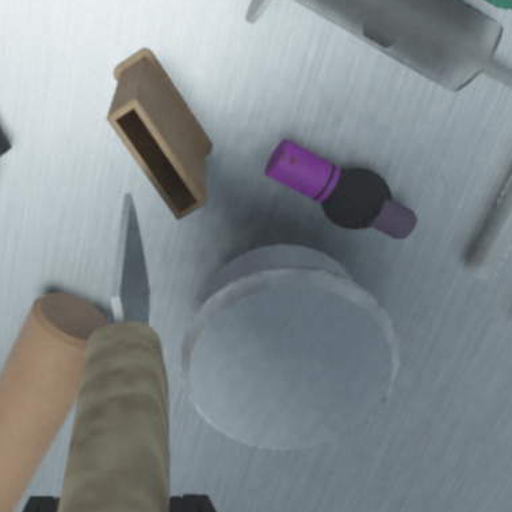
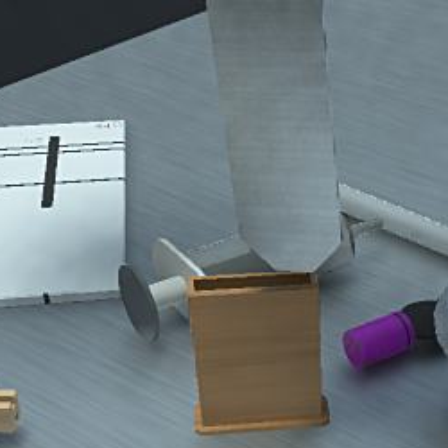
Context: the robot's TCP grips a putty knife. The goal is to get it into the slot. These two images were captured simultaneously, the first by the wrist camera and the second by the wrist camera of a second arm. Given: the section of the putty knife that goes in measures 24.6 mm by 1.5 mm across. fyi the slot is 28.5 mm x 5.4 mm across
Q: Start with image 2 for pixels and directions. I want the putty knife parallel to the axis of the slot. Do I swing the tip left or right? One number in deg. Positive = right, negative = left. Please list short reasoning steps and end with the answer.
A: Tip at (294, 270)
50 mm back along its center line: (269, 51)
If it were straight, that would be at (285, 57)
The difference has a component of 15.2 px left
At about 4.87 px/mm, that's 15.2 / 4.87 = 3.1 mm
Its rear end leans asin(3.1 / 50) = 4° that way, so its tip points right
Final answer: -4
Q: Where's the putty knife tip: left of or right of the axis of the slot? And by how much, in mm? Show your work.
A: Tip at (294, 270), slot at (252, 281)
Gap along the axis ≈ 9.2 mm
Pushed straight in, it lands at (295, 303)
Its miss has a component of 41.9 px right
Scale that way ≈ 4.15 px/mm
Offset = 41.9 / 4.15 = 10.1 mm
Final answer: 10.1 mm right
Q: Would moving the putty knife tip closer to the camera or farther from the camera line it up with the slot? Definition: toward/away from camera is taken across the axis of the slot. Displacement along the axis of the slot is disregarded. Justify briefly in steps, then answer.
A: Image 2: tip at (294, 270), slot at (252, 281)
Image 1: tip at (138, 231), slot at (157, 162)
Let g be the gap along the axis, d the offset away from image 2's camera, and s the offset to the right in image 2
s ≈ 10.1 mm
In image 2 it looks 2.1 mm out along the axis: 0.86 g + 0.52 d - 0.01 s = 2.1
In image 1 it looks -2.5 mm across the axis (right is positive): 0.79 d + 0.61 s = -2.5
Solving: g = 9.2 mm, d = -11.0 mm
Final answer: Farther
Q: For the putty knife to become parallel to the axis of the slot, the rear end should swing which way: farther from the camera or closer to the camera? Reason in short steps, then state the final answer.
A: Tip at (294, 270)
50 mm back along its center line: (269, 51)
If it were straight, that would be at (285, 57)
The difference has a component of 7.2 px farther from the camera
At about 1.79 px/mm, that's 7.2 / 1.79 = 4.0 mm
Its rear end leans asin(4.0 / 50) = 5° that way, so its tip points closer to the camera
Final answer: Closer
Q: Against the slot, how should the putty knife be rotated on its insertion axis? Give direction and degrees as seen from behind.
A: Anticlockwise 23°
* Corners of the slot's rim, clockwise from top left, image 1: (115, 120), (133, 107), (198, 202), (179, 213)
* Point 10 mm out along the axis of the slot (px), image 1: (155, 177)
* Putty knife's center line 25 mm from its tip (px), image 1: (135, 270)
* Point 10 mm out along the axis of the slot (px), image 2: (250, 245)
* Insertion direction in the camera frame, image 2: [-0.02, 0.77, 0.64]
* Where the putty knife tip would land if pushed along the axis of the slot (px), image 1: (140, 215)
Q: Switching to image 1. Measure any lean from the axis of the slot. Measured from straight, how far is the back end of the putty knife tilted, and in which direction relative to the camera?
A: 6°, toward the camera
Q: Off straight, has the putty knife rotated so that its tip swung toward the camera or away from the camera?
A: Away from the camera
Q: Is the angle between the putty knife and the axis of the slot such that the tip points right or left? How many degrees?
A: 1° left
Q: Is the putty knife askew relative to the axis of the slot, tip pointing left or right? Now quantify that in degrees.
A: 1° left
